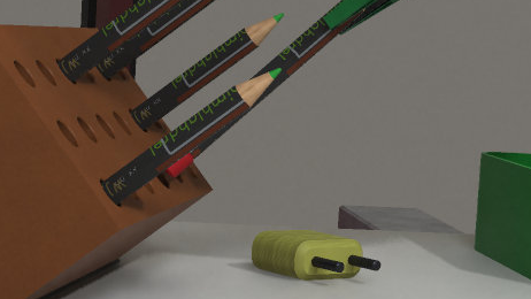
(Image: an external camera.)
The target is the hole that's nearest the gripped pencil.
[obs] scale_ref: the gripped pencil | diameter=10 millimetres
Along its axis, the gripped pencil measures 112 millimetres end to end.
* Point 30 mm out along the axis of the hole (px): [223, 130]
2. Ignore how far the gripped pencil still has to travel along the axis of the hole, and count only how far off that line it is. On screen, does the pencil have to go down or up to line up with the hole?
Down
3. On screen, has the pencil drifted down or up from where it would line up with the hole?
Up
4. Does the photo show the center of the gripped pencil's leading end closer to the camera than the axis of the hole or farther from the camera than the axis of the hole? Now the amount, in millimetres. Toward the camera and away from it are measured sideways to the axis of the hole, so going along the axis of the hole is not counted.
4.9 mm closer
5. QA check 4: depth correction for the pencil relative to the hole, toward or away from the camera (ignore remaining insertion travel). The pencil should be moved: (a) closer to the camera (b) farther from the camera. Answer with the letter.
b
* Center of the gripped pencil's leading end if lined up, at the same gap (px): [168, 170]
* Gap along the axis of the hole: 3.7 mm
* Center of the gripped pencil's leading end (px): [164, 169]
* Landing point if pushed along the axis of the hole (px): [156, 175]
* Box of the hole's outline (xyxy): [151, 164, 169, 188]
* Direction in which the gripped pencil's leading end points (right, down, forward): [-0.74, 0.66, -0.12]
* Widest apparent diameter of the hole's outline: 29 px
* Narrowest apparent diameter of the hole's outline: 7 px
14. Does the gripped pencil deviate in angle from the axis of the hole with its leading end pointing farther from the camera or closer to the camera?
Closer
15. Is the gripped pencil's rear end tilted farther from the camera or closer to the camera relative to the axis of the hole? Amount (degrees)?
15 degrees farther
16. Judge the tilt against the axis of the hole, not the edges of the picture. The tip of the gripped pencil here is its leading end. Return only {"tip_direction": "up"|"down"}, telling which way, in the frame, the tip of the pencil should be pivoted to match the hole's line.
{"tip_direction": "up"}
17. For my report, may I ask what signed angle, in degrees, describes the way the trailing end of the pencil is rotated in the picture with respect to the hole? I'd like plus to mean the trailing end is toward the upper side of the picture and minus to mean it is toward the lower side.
+5°
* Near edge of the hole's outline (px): [158, 178]
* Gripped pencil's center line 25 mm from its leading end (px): [214, 125]
